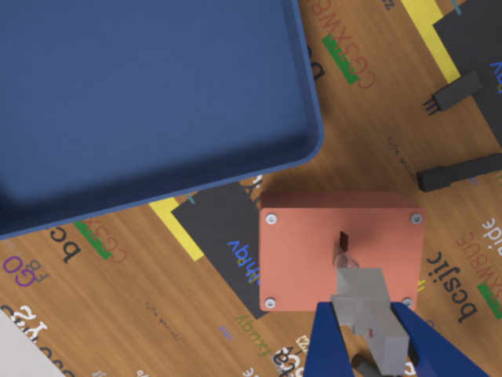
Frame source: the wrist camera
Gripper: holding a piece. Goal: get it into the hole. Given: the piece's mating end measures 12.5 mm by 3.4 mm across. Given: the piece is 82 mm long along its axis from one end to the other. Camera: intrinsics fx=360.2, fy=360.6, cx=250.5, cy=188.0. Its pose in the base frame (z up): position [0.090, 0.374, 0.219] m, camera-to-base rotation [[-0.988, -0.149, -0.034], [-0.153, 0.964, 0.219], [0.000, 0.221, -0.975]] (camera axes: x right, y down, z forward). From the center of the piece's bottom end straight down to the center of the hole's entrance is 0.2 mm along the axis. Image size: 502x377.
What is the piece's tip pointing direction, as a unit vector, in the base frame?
[0.00, 0.00, -1.00]
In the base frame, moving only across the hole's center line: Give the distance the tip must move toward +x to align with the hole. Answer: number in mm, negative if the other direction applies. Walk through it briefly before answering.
Move to the right ≈ 4.1 mm, along [-0.99, -0.15, 0.00]
Move toward the bottom of the picture ≈ -5.1 mm, along [-0.15, 0.99, 0.00]
x: 4.1 × -0.99 + -5.1 × -0.15 = -3.3 mm
Final answer: -3.3
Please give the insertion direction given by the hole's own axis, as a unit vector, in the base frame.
[0.00, 0.00, -1.00]
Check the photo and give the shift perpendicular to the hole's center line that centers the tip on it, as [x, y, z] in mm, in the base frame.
[-3.2, -5.6, 0.0]
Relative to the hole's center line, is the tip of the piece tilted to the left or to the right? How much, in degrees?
0°
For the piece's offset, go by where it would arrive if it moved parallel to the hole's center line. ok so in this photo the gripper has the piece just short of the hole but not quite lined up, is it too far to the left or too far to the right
too far to the left
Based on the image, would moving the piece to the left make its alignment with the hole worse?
Yes
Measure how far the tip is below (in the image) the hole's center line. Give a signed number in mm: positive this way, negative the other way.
5.1
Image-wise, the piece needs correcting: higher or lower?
Higher
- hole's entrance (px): (343, 243)
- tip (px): (335, 252)
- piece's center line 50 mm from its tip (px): (364, 301)
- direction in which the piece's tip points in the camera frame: [0.00, -0.22, 0.97]
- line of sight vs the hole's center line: 26°
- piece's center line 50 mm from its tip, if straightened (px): (364, 301)
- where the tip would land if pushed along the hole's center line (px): (335, 252)
